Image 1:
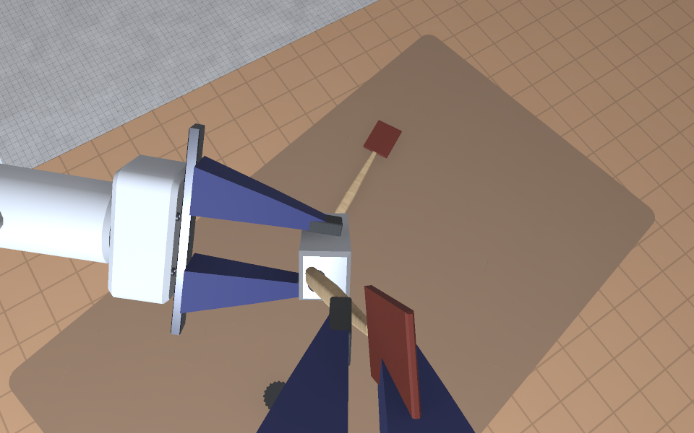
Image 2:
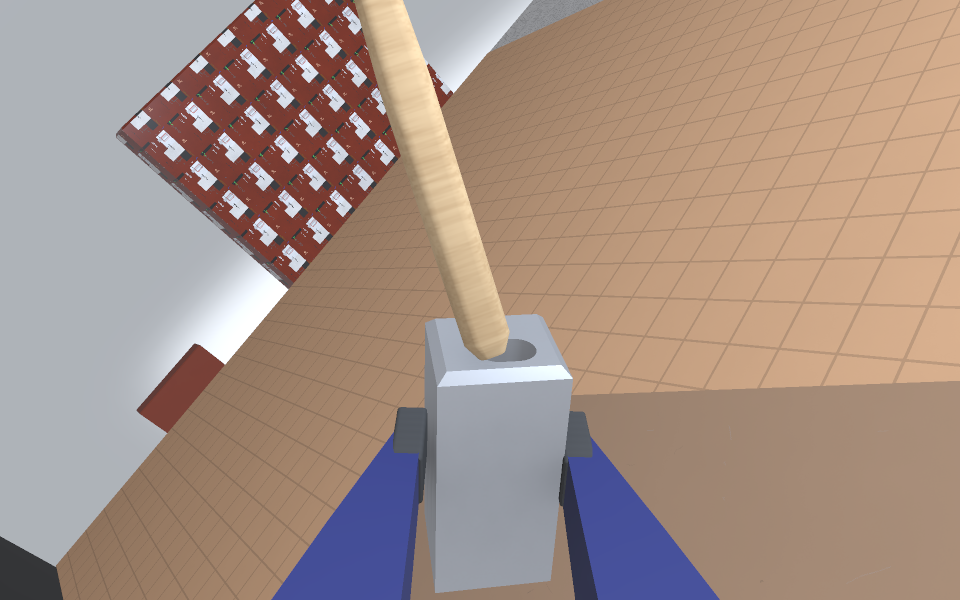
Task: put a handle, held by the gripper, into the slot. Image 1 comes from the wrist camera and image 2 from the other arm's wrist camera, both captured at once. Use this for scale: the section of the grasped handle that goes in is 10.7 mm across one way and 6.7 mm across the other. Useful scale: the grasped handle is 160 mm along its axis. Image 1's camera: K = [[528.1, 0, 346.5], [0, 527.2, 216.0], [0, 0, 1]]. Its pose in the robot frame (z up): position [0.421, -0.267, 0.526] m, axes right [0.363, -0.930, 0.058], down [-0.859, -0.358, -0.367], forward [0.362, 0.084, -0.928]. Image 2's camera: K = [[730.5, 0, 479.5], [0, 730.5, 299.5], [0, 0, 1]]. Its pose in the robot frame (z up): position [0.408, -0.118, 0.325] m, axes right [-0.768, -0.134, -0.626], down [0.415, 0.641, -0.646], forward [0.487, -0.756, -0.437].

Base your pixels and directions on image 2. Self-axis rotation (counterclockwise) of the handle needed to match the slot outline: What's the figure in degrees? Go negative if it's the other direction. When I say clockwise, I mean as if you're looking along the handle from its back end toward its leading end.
-4
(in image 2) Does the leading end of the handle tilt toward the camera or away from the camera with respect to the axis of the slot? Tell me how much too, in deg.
Toward, 8°
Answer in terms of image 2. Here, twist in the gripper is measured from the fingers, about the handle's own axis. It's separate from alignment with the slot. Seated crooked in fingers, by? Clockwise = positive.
-7°
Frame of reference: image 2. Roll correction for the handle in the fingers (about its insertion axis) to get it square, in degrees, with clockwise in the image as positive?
7°
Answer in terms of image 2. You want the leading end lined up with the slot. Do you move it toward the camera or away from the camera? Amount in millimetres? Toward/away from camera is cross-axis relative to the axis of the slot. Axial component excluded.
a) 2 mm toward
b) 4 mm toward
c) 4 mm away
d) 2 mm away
c
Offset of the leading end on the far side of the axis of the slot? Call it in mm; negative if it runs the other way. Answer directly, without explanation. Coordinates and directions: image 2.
-4
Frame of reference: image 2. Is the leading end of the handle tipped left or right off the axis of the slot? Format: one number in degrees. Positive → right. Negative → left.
+19
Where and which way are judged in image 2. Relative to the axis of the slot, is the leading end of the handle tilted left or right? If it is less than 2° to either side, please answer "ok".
Right
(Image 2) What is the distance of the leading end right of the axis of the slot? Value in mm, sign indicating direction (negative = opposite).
-3
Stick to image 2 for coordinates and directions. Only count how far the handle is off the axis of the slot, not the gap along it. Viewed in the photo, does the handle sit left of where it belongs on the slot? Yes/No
Yes
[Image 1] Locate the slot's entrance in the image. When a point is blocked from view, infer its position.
(316, 281)
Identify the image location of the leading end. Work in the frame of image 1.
(310, 275)
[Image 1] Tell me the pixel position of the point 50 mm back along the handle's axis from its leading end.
(328, 291)
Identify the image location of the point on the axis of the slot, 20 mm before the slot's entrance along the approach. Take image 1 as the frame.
(315, 298)
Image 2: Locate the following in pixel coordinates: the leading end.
(492, 354)
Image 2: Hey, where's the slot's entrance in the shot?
(506, 350)
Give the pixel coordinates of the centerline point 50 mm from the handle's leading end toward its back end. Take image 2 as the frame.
(422, 137)
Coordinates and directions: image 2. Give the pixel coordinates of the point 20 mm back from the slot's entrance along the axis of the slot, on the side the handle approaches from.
(511, 271)
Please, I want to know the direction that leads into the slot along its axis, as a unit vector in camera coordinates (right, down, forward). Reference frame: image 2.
[-0.04, 0.89, 0.46]
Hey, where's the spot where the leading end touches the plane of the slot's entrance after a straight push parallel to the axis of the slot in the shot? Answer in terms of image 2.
(491, 358)
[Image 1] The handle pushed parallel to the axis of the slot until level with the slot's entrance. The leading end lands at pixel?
(310, 274)
